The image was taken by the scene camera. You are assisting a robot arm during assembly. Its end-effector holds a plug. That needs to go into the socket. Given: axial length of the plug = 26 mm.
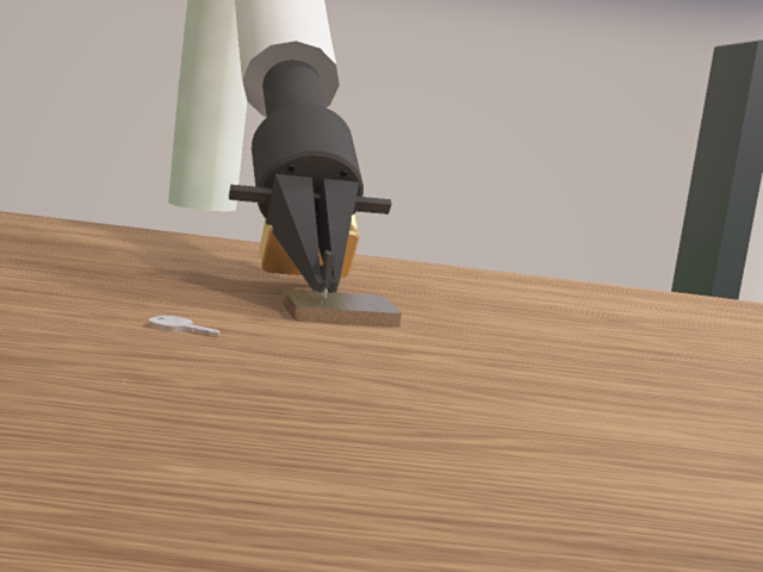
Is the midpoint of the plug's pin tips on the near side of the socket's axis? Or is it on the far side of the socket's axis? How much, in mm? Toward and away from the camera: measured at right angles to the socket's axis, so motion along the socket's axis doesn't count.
Unclear from this view: somewhere between 7.0 mm to the near side and 8.0 mm to the far side. I'd look again from closer, or from another side.
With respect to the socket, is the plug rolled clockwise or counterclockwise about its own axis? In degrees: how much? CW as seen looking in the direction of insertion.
Unclear from this view: probably between 25 degrees clockwise and 14 degrees counterclockwise. I'd look again from closer, or from another side.
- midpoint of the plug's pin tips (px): [324, 296]
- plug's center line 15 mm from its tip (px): [327, 271]
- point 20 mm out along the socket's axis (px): [327, 269]
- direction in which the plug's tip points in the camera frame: [-0.12, 0.98, 0.18]
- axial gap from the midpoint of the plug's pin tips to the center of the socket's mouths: 3.8 mm
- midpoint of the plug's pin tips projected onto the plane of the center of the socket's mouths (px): [323, 302]
